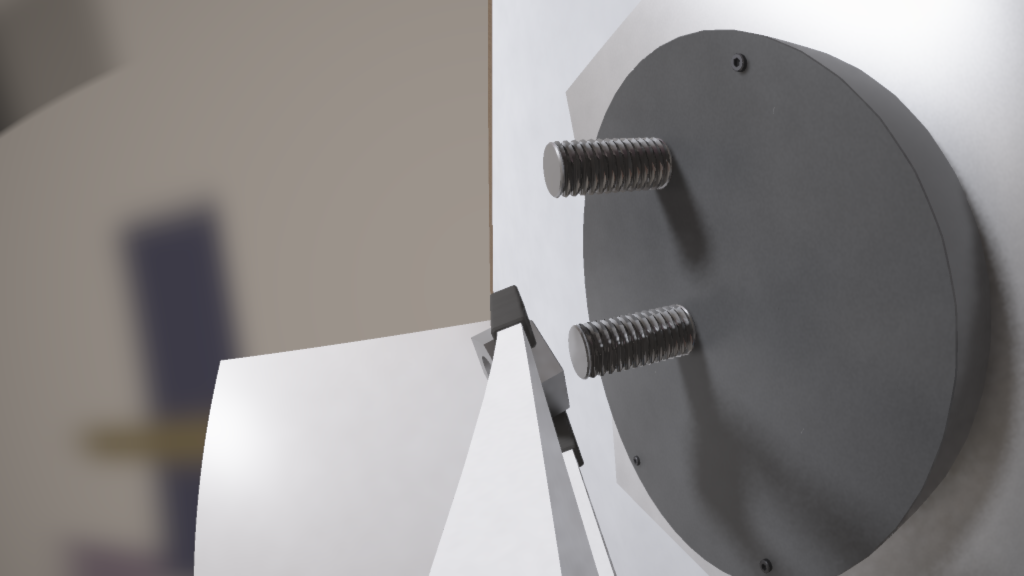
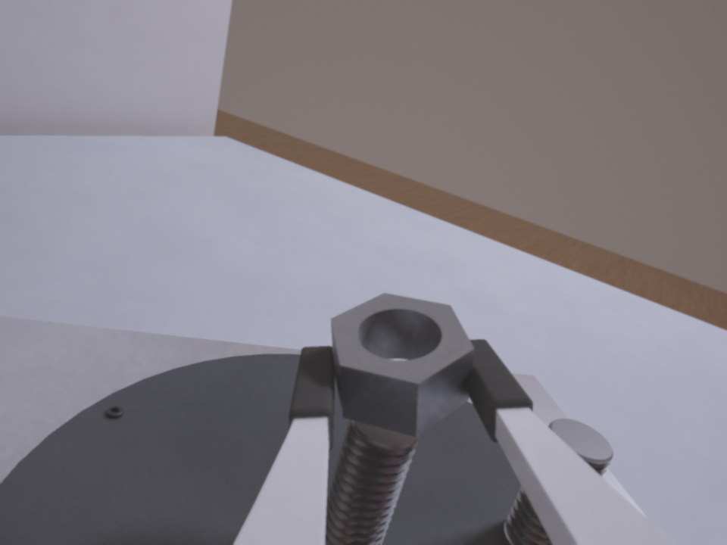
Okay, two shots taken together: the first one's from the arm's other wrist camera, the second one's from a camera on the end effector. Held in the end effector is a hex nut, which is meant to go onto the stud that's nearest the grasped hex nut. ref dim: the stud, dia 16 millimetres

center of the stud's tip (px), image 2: (385, 422)

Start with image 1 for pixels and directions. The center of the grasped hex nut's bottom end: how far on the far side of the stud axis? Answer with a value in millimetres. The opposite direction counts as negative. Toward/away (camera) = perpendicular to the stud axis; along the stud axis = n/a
-0.3
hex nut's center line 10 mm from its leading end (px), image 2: (399, 347)
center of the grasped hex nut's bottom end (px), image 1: (541, 360)
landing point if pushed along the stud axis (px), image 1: (577, 353)

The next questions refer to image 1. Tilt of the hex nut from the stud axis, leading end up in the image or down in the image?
up
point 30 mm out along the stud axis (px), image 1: (468, 373)
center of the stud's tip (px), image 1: (577, 352)
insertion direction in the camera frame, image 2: [-0.24, 0.90, 0.37]

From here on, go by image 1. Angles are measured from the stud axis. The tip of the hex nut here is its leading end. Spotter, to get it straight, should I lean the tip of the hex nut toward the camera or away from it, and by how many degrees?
Toward the camera, 2.1°

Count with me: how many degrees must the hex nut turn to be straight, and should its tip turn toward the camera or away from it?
2.1 degrees, toward the camera.
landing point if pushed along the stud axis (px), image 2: (385, 423)
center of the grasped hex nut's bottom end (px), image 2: (398, 384)
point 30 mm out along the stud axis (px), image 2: (424, 301)
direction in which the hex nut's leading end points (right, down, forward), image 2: [0.02, 0.86, 0.51]

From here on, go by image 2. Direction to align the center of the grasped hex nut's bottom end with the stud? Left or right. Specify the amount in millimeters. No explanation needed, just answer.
0.1 mm left
